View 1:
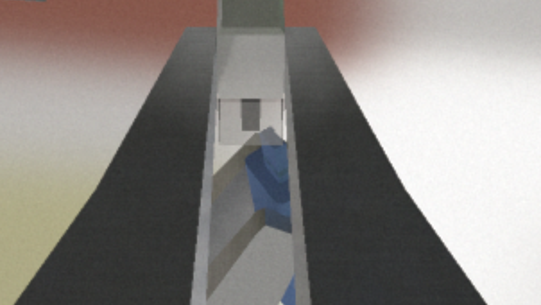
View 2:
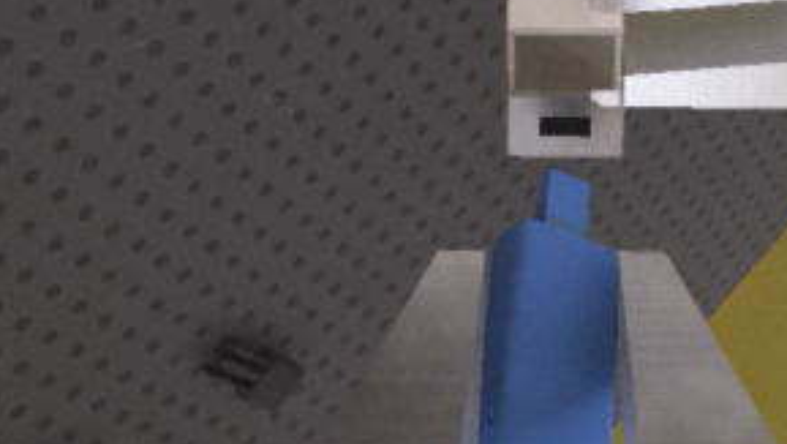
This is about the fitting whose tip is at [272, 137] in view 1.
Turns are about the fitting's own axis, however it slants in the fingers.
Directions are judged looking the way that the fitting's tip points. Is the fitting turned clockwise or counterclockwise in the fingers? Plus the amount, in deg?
31° clockwise
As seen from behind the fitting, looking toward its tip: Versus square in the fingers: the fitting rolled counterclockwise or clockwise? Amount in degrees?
31° clockwise
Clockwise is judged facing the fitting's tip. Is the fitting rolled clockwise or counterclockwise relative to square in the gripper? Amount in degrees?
31° counterclockwise
